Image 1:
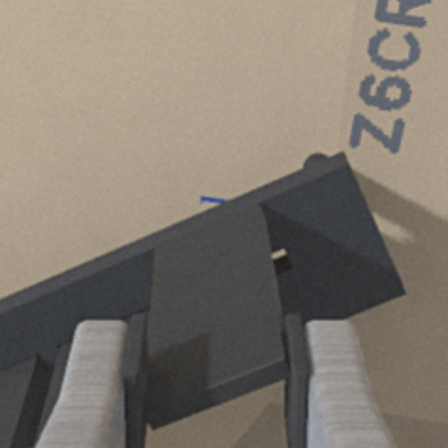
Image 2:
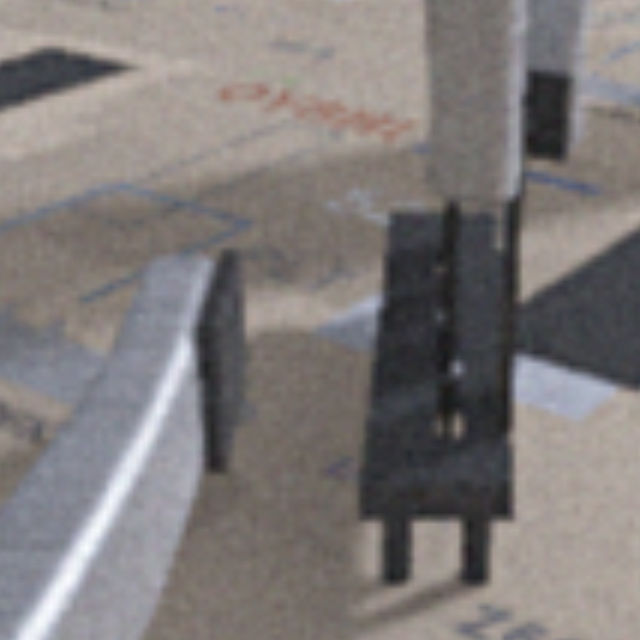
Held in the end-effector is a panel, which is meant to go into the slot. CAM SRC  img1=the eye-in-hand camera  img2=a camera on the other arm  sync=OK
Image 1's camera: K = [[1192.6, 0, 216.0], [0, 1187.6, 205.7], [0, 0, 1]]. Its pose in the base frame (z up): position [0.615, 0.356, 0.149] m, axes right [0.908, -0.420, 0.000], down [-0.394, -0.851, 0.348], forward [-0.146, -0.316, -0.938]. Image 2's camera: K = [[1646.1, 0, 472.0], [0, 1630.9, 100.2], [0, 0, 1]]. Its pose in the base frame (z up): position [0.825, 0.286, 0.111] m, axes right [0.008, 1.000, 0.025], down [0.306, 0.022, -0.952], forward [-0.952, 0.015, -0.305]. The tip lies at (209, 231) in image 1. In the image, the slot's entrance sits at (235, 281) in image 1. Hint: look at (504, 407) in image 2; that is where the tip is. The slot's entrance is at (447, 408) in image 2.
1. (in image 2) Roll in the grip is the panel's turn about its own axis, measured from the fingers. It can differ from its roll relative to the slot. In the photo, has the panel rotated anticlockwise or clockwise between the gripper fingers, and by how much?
It has rotated 23° anticlockwise between the fingers.

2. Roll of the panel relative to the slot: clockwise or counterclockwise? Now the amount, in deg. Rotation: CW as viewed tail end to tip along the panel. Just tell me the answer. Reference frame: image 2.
1° clockwise

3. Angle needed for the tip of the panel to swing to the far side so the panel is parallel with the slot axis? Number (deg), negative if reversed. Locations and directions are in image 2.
-1
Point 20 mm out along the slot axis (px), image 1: (237, 340)
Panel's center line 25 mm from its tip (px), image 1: (213, 298)
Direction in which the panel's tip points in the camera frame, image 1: [-0.02, -0.33, 0.94]
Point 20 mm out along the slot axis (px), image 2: (450, 296)
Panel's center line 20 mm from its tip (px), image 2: (509, 297)
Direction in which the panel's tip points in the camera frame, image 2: [-0.03, 0.94, 0.33]
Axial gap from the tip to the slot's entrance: 0.4 mm
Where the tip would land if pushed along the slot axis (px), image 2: (504, 409)
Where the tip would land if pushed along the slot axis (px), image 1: (209, 230)
